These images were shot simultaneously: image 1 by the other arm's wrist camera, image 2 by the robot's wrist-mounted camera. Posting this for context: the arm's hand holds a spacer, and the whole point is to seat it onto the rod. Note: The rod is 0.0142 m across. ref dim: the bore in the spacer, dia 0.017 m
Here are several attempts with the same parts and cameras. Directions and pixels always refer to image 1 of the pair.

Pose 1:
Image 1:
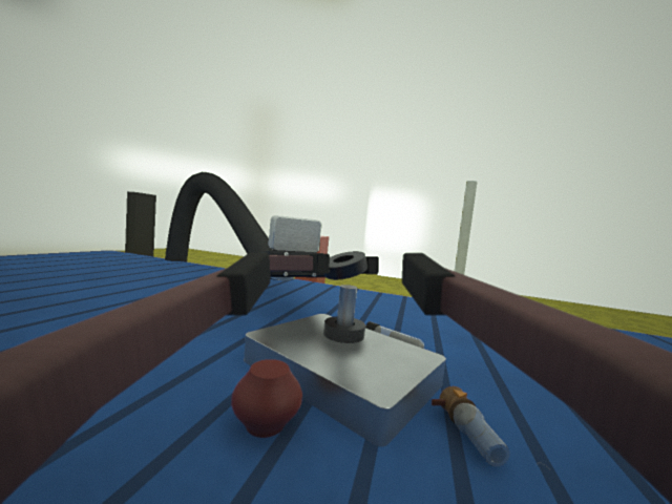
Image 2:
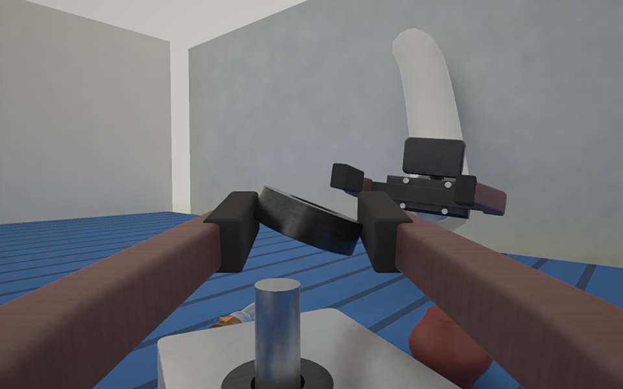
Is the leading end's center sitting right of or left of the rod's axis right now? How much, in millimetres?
left, 3 mm
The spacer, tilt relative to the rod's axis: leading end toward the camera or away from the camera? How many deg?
away, 12 deg
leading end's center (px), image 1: (346, 271)

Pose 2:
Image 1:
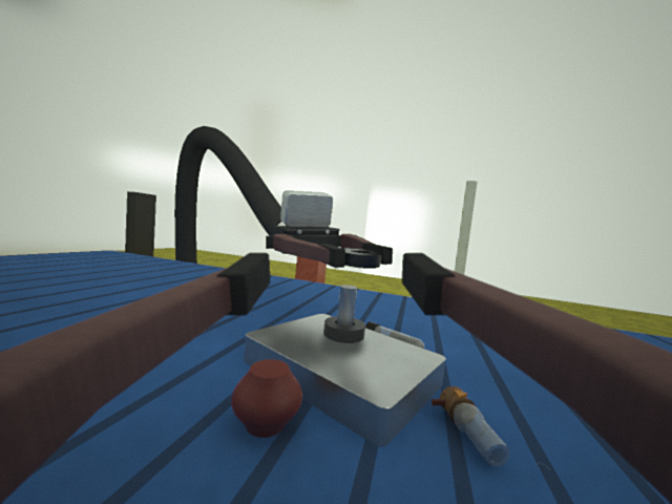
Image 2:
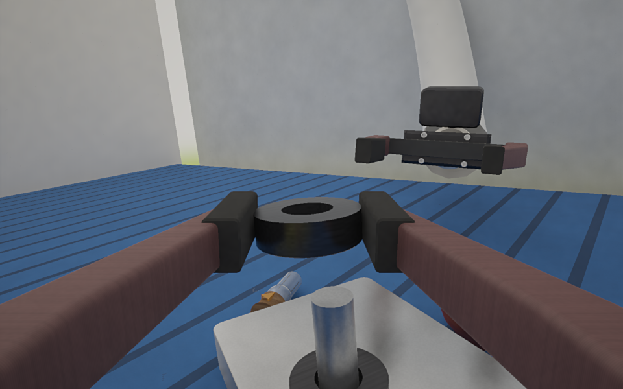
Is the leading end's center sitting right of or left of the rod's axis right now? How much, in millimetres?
right, 7 mm
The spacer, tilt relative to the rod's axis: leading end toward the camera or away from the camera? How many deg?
away, 3 deg
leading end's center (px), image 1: (359, 264)

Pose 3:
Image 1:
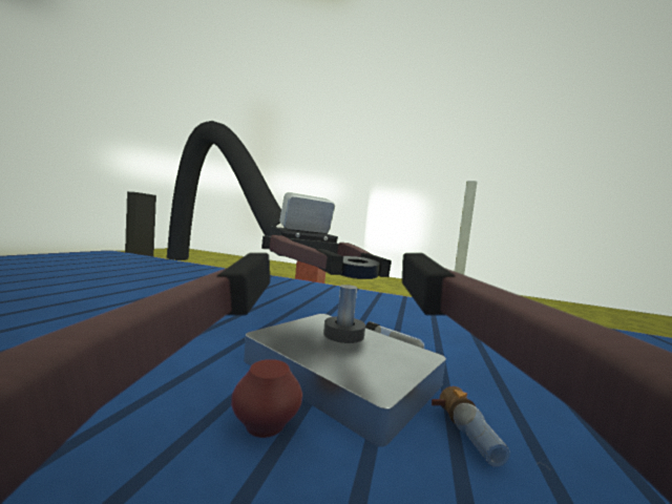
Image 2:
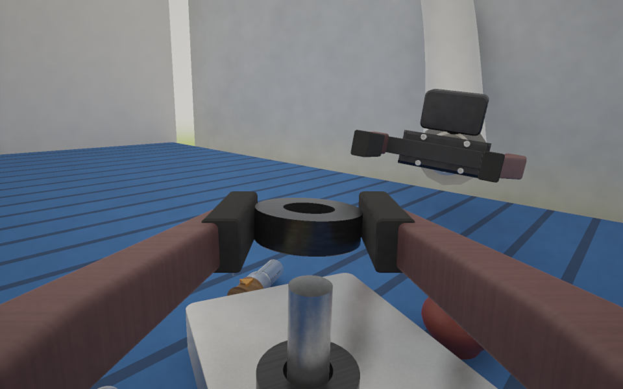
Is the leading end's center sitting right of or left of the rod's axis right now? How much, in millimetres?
right, 5 mm
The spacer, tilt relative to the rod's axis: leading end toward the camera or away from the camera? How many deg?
away, 5 deg
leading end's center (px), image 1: (356, 273)

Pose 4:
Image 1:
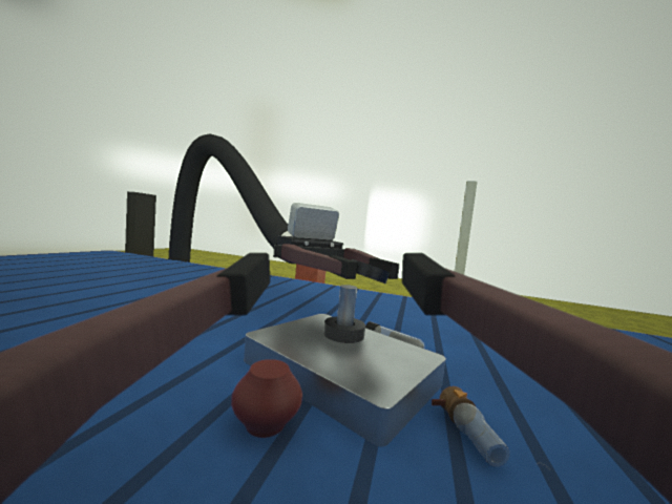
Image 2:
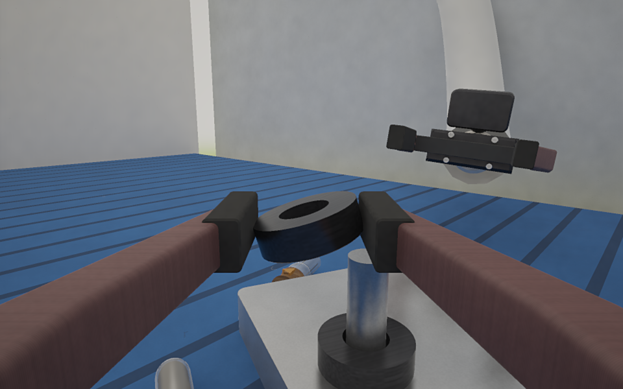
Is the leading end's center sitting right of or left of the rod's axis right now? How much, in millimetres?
right, 14 mm
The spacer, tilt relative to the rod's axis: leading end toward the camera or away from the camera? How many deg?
toward, 9 deg
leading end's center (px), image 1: (366, 277)
